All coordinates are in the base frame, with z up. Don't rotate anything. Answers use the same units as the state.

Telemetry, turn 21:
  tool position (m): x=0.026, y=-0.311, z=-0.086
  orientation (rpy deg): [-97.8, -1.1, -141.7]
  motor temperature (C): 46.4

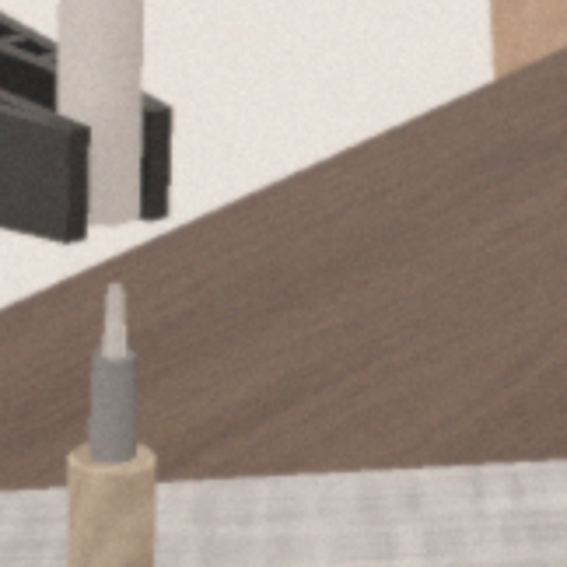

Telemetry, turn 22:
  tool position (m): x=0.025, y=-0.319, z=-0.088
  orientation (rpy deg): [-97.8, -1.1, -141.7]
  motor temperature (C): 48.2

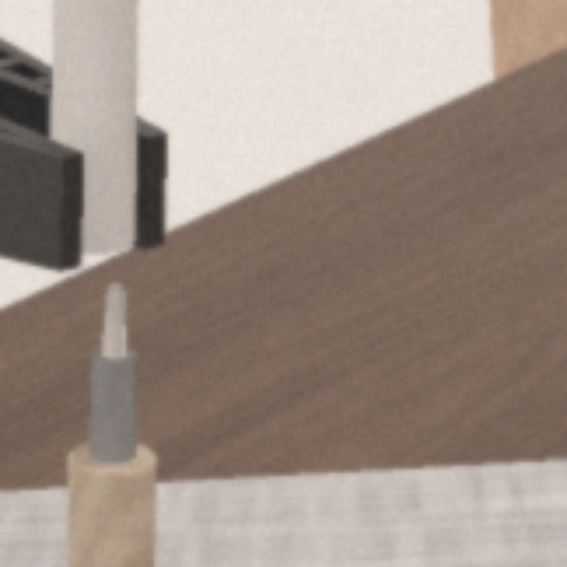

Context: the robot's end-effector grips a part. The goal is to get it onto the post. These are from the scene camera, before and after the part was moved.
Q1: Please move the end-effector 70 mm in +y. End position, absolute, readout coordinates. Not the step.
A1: x=0.025, y=-0.249, z=-0.088
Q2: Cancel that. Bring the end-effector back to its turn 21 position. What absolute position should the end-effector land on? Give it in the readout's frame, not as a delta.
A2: x=0.026, y=-0.311, z=-0.086
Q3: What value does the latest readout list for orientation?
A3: [-97.8, -1.1, -141.7]
